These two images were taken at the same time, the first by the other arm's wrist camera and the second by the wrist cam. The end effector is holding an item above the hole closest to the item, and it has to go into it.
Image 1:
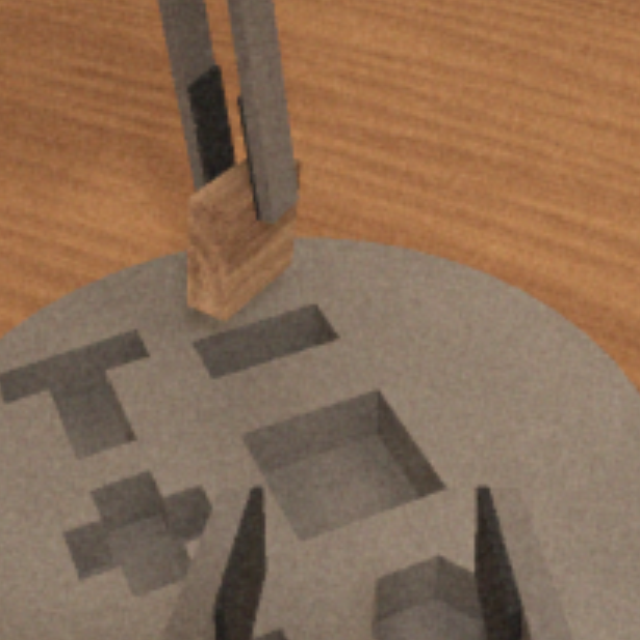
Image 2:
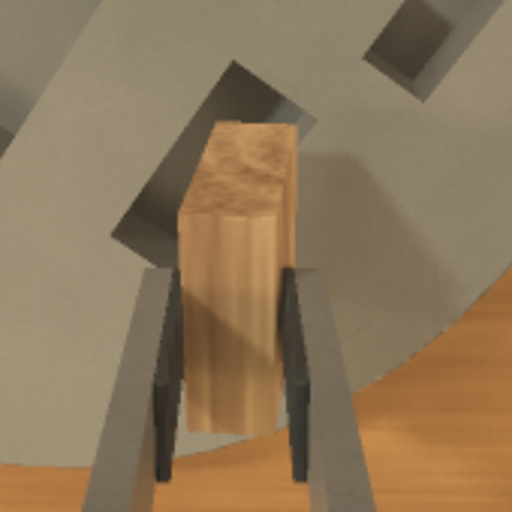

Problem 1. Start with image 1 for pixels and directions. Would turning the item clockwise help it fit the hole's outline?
Yes.
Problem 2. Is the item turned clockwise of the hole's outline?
No.
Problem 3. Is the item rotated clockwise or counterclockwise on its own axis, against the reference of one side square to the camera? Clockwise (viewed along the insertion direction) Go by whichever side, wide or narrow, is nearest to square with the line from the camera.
clockwise
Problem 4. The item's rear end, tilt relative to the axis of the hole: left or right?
right
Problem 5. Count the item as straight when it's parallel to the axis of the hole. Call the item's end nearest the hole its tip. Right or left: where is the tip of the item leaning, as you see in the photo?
left
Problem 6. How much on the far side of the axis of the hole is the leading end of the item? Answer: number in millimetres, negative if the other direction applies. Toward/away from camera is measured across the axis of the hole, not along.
6.7
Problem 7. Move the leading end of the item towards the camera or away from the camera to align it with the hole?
towards
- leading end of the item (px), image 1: (240, 283)
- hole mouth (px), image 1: (265, 340)
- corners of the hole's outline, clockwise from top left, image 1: (191, 341), (315, 303), (340, 338), (212, 379)
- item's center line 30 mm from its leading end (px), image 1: (246, 189)
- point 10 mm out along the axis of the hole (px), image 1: (263, 312)
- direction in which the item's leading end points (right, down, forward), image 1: [-0.12, 0.69, 0.72]
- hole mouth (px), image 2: (211, 179)
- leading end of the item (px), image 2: (256, 221)
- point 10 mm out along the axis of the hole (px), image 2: (206, 197)
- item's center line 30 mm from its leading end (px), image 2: (232, 317)
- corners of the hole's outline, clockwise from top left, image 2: (233, 59), (318, 119), (190, 289), (109, 235)
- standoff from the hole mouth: 15.3 mm
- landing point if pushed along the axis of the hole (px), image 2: (259, 191)
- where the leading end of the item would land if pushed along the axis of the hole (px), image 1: (245, 326)
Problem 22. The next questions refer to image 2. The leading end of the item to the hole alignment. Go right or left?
left
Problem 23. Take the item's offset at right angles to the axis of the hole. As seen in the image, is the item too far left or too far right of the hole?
Too far right
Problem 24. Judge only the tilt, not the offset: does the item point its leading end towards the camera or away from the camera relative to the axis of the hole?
towards
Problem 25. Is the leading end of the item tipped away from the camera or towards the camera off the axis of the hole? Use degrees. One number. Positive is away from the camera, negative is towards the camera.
-6
